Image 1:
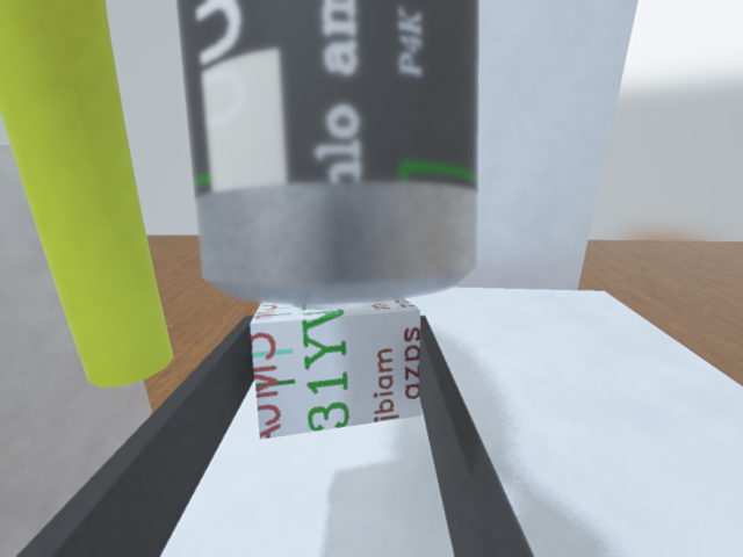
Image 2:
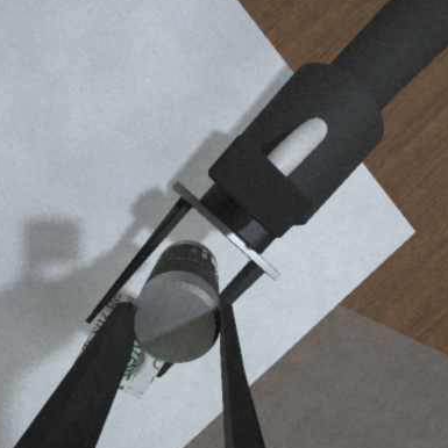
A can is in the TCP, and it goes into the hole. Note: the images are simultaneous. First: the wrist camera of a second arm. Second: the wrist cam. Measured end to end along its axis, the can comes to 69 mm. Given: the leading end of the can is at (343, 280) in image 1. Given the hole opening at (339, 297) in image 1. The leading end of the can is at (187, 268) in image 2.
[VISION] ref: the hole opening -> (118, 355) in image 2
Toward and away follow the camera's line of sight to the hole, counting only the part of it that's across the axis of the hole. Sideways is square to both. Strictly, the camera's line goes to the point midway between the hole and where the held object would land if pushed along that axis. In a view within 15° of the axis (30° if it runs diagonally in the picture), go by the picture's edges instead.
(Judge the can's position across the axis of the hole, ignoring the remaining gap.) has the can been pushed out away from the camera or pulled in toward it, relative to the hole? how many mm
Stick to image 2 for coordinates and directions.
pulled in toward the camera, 81.1 mm
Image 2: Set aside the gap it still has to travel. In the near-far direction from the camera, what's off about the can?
It's too near the camera.
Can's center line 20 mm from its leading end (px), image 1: (337, 124)
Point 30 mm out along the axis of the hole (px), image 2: (104, 383)
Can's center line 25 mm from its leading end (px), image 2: (184, 284)
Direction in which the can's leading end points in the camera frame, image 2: [0.02, -0.30, 0.95]
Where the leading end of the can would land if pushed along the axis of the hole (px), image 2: (189, 259)
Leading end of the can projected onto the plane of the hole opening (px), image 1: (349, 410)
